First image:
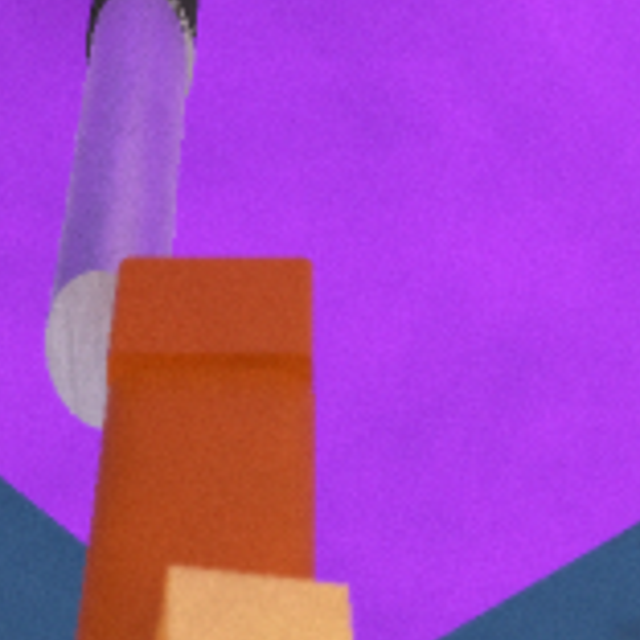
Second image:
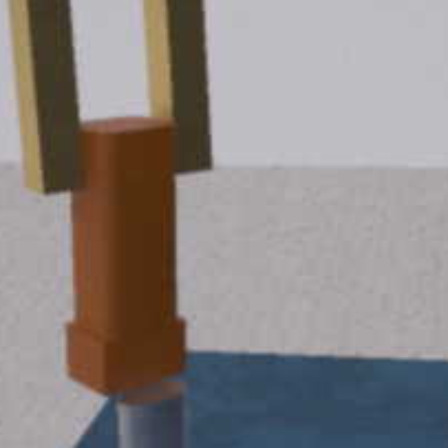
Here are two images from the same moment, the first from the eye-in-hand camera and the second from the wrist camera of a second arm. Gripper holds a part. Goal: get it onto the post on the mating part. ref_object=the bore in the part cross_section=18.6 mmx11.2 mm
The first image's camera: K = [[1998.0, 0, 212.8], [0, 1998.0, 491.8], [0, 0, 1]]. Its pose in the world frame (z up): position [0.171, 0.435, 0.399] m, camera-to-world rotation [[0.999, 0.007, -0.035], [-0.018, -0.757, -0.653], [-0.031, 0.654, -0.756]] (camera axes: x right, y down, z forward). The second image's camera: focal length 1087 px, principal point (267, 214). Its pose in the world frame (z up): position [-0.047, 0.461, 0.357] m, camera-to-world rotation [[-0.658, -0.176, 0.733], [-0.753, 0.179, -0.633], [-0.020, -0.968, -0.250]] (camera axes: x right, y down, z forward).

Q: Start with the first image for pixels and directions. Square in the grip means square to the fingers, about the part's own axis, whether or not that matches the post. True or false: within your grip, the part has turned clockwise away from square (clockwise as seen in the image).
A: False

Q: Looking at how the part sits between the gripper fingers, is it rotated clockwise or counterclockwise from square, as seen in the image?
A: Counterclockwise

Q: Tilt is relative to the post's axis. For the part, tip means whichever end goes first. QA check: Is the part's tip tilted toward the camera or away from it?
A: The tip is tilted 2° toward the camera.

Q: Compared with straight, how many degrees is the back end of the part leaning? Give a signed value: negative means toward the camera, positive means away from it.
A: +2°

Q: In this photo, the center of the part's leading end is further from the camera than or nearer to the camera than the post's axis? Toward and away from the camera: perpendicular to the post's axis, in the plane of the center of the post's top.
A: nearer

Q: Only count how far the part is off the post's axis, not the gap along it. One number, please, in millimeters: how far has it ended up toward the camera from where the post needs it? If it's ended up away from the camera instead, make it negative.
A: +0.9 mm

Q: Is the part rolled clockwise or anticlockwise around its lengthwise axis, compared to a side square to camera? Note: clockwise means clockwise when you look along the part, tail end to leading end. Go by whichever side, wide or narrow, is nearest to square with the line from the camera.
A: anticlockwise
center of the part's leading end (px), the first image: (219, 364)
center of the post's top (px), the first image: (104, 352)
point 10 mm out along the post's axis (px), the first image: (96, 420)
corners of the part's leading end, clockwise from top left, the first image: (117, 254), (314, 254), (313, 465), (133, 464)
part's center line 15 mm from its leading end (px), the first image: (212, 473)
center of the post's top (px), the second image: (152, 393)
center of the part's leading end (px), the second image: (127, 374)
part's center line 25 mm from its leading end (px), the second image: (125, 277)
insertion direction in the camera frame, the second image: [0.02, 0.97, 0.25]
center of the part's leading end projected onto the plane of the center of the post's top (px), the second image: (127, 379)
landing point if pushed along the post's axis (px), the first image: (220, 355)
